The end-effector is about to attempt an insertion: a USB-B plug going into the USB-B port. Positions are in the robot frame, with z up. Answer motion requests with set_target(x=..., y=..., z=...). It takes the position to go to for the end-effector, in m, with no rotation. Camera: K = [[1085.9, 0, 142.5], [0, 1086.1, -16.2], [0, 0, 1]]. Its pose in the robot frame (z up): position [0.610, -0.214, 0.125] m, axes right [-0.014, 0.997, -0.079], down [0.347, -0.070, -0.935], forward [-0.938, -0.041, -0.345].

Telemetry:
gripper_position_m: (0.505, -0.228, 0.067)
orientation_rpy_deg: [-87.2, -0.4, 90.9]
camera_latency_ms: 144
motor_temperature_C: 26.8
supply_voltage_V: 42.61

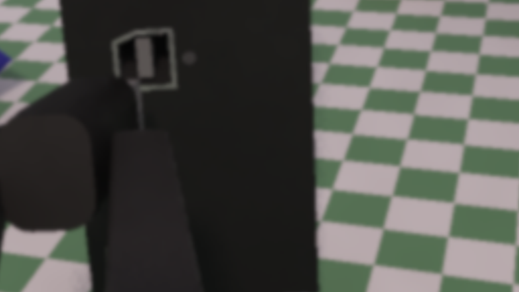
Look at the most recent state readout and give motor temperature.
26.8 C
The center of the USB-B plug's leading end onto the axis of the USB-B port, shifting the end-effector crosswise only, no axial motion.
set_target(x=0.505, y=-0.224, z=0.068)
